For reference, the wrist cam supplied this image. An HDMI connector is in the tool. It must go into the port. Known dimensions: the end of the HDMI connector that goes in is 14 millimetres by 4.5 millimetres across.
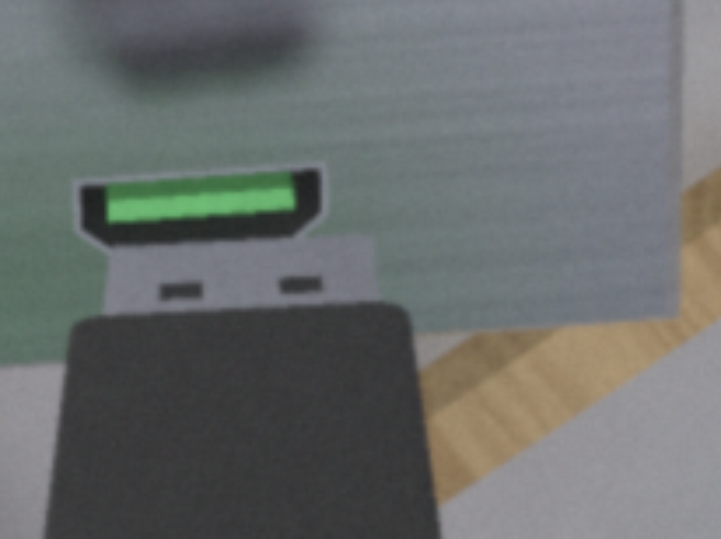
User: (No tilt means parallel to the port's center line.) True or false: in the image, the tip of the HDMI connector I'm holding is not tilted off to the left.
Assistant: True
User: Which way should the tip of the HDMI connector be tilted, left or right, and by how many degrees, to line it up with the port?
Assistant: Left, 4 degrees
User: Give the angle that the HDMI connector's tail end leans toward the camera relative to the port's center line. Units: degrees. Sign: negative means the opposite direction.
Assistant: 1
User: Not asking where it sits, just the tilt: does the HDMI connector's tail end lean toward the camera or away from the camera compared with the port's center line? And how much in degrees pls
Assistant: 1 degree toward
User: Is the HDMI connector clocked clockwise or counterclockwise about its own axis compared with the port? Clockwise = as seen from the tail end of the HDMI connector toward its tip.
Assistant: counterclockwise
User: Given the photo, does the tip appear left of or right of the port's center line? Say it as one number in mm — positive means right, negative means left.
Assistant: 1.9
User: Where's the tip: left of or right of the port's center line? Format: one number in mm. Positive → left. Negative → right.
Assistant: -1.9
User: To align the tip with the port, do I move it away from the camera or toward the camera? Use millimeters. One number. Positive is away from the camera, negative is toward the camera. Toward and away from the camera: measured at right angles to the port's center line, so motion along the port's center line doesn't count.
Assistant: 3.6
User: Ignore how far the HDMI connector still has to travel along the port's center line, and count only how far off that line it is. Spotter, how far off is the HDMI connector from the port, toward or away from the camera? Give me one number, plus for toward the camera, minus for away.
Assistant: +3.6 mm
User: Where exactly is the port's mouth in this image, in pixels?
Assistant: (201, 212)
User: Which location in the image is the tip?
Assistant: (243, 275)
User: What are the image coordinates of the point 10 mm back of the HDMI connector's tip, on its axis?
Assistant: (244, 402)
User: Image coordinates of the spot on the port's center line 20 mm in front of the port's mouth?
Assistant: (227, 454)
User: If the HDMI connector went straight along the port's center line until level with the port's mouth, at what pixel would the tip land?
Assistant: (227, 155)
